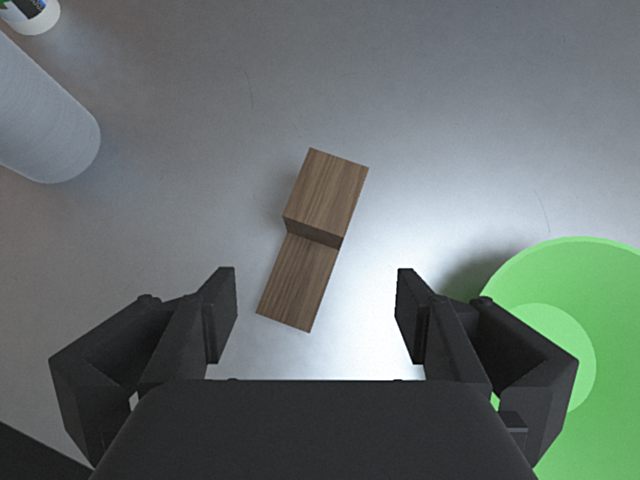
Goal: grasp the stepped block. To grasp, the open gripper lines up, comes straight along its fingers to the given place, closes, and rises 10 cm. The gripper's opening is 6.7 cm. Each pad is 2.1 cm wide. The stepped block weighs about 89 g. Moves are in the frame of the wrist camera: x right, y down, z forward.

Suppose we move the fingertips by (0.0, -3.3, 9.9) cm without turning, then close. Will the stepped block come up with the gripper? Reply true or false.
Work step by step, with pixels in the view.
Open fingertips: (269, 224) and (366, 224)
Their height above the table: 3.8 cm
Way in: clear.
The fingers overlap it by 2.1 cm from their tips.
Width at the pads: 4.7 cm
Once gripped, the pads press on it about 10° from head-on.
Weight: about 89 g
Center of mass: (320, 219)
The pads can hold that.
Answer: true
